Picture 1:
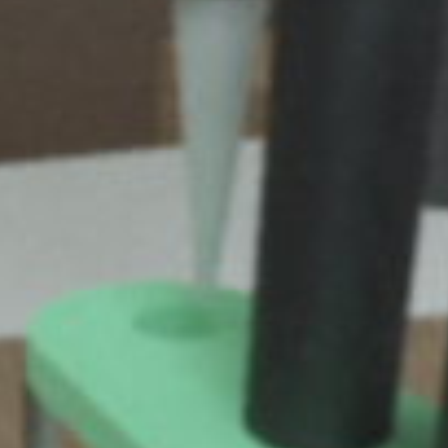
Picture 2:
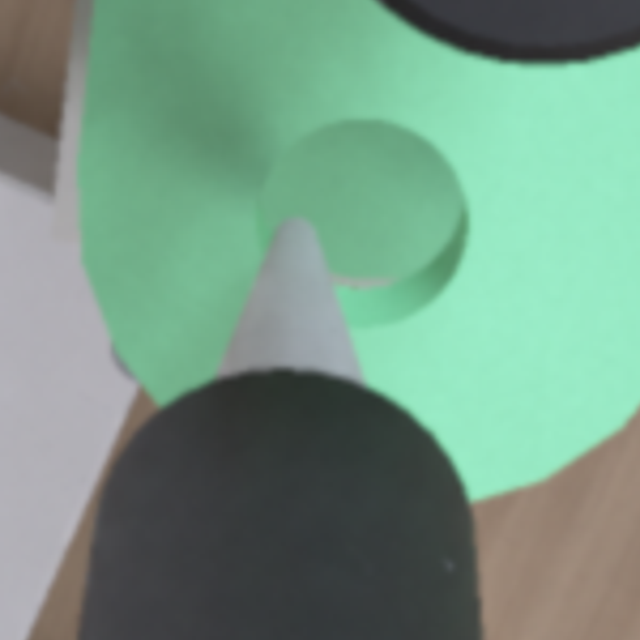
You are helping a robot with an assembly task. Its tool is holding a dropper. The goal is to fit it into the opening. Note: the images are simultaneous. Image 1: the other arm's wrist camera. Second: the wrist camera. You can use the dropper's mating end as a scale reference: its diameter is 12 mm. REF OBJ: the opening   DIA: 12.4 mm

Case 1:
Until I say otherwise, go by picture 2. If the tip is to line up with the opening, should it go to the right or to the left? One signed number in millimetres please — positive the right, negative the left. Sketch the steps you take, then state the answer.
Tip at [295, 237], opening at [362, 225]
Gap along the axis ≈ 3.3 mm
Pushed straight in, it lands at [296, 218]
Its miss has a component of 66.6 px to the left
Scale that way ≈ 17.17 px/mm
Offset = 66.6 / 17.17 = 3.9 mm
=> 3.9
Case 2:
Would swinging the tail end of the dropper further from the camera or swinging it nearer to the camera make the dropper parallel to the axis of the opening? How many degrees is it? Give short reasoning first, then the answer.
If it were straight, the dropper would be seen about 19° from end-on
It's seen about 20° from end-on
Its tail end leans 20 - 19 = 1° further from the camera, so its tip points nearer to the camera
=> Nearer, 1°
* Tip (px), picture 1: [204, 296]
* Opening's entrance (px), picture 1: [177, 323]
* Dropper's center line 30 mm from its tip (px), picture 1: [216, 65]
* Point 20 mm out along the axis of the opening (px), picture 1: [185, 176]
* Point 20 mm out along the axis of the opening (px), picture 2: [364, 352]
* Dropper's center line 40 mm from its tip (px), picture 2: [285, 542]
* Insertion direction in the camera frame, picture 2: [0.00, -0.57, 0.82]
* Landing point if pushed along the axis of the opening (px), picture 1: [203, 319]
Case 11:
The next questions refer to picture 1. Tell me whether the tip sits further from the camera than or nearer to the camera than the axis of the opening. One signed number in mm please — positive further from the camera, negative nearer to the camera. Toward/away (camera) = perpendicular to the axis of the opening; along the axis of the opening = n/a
1.9
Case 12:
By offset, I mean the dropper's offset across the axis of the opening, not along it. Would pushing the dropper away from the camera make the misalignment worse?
Yes
